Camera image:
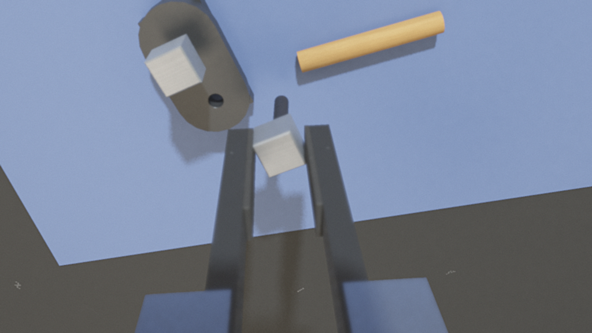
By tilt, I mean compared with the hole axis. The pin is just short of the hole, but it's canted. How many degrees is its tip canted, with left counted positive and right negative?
-2.7°
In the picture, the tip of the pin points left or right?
right
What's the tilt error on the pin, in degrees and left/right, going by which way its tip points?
2.7° right
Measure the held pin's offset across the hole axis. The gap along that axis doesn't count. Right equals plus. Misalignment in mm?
24.8 mm
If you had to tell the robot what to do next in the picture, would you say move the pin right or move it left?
I'd say move it left.
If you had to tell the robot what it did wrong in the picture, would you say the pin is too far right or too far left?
I'd say it's too far right.
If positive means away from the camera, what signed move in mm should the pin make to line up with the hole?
+3.0 mm
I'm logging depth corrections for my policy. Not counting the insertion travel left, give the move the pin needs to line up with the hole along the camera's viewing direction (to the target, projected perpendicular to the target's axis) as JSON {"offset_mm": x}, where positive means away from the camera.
{"offset_mm": 3.0}
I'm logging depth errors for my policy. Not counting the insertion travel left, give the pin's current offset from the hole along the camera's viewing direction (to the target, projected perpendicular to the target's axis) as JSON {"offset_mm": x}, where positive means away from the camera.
{"offset_mm": -3.0}
